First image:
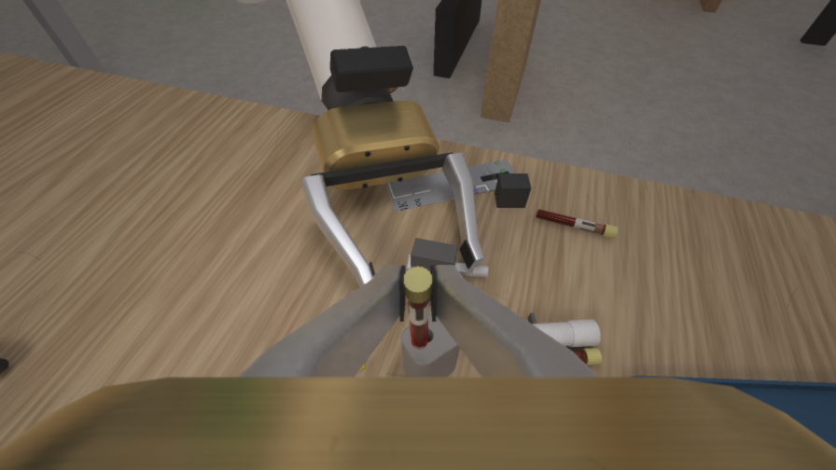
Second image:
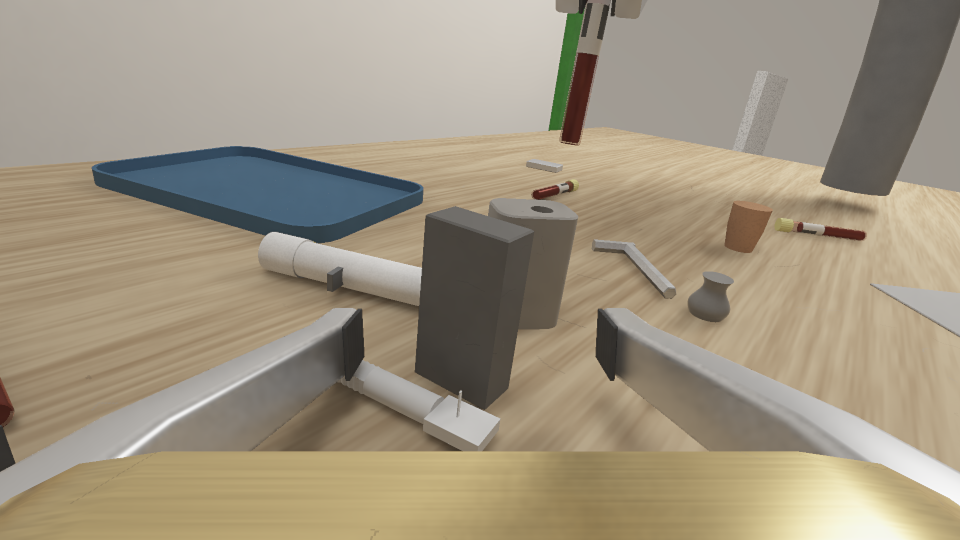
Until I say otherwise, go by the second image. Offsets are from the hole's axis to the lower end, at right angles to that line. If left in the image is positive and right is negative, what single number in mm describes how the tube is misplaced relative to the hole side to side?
-6 mm
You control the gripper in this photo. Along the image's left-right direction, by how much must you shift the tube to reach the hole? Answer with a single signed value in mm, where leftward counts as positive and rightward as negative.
+6 mm
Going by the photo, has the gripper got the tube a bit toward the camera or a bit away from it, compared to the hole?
A bit away from the camera, 13 mm.
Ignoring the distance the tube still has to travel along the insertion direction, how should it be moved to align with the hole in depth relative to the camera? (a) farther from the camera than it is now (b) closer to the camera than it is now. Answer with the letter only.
b
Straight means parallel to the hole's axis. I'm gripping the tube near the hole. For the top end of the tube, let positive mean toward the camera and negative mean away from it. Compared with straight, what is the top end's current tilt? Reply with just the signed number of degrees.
-3.5
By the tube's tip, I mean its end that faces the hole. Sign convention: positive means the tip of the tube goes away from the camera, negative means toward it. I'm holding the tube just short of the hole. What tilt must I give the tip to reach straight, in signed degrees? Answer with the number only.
3.5
